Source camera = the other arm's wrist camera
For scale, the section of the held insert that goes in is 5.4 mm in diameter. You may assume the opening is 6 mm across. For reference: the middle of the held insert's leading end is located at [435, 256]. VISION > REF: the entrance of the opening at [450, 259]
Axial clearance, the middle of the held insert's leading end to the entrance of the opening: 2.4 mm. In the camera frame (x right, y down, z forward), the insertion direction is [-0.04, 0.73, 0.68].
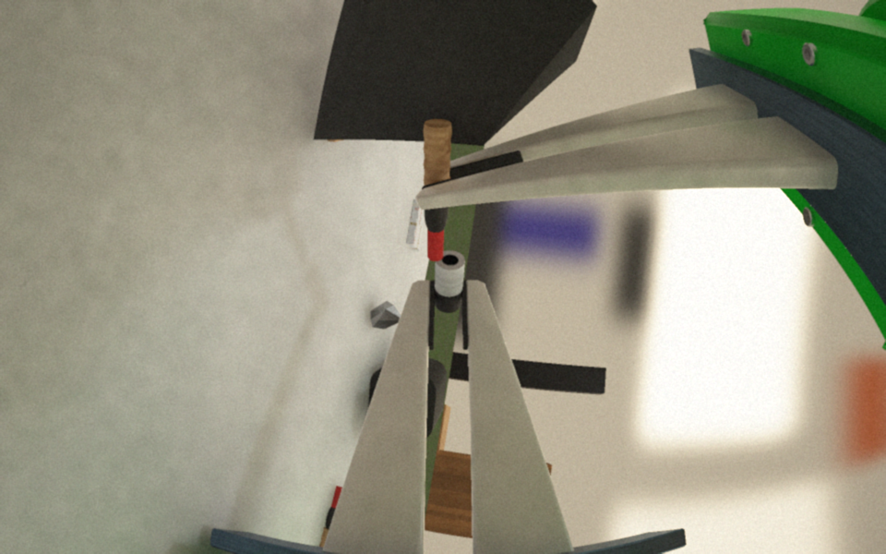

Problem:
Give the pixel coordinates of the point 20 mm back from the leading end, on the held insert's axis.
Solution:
[436, 207]

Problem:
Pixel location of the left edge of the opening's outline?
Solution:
[441, 259]

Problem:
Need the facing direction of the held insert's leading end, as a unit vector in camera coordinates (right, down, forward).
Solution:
[-0.03, 0.73, 0.68]

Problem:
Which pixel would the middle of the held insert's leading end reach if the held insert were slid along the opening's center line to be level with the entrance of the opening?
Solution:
[435, 261]

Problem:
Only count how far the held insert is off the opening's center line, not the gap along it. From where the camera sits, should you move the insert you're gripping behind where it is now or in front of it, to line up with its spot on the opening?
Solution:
Behind

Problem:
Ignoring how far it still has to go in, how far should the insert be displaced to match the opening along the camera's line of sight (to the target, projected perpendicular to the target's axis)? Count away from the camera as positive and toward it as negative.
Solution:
+1 mm

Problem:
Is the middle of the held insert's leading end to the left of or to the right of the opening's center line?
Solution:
Left

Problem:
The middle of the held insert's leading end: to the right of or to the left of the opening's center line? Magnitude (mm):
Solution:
5 mm left

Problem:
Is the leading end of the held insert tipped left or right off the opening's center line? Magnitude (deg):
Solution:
0°
